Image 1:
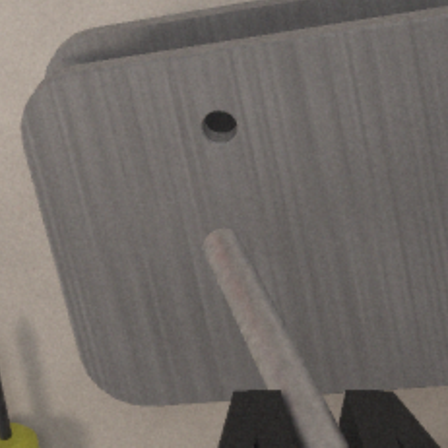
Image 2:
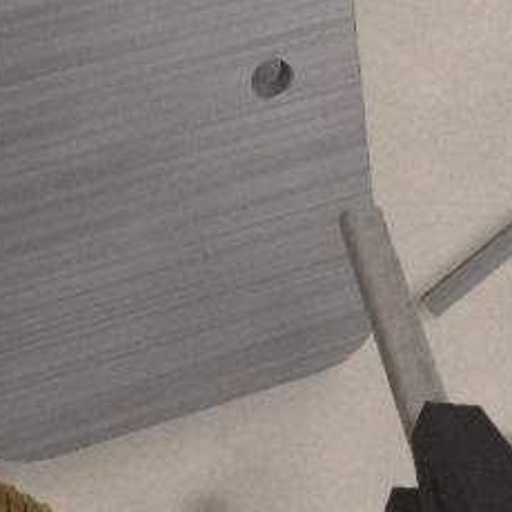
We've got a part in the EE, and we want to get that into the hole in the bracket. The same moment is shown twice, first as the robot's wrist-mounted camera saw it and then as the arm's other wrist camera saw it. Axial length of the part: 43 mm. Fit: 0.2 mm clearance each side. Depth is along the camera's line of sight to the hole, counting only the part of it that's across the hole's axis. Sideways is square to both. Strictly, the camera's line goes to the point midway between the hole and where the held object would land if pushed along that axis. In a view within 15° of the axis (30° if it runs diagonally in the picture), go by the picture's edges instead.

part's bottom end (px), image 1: x=221, y=244
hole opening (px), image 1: x=219, y=127
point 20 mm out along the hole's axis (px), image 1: x=210, y=194
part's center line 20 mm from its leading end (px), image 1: x=280, y=363
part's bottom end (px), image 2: x=360, y=217
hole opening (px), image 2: x=272, y=79
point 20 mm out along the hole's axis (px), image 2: x=339, y=157
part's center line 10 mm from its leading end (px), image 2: x=388, y=302
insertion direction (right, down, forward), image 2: [-0.25, -0.33, 0.91]
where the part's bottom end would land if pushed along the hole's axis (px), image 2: x=258, y=94
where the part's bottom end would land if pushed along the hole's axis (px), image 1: x=232, y=138
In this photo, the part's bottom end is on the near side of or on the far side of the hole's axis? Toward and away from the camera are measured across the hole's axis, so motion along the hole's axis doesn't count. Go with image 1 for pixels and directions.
far side
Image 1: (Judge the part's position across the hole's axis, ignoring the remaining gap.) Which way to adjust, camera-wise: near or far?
Near.
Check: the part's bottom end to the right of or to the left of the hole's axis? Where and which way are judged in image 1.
right
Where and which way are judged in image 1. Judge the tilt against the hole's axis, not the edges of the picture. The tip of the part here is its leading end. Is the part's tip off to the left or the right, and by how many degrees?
The left, 21°
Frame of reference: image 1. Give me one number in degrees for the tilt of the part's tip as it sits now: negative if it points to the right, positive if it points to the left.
+21°
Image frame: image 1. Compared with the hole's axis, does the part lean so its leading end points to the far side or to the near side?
near side
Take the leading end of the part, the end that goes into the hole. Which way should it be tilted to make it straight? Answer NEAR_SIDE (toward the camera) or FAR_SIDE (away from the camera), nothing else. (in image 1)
FAR_SIDE
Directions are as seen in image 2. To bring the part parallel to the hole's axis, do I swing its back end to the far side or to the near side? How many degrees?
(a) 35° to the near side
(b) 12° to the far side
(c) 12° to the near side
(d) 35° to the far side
c
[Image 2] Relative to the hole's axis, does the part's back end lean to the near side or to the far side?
far side
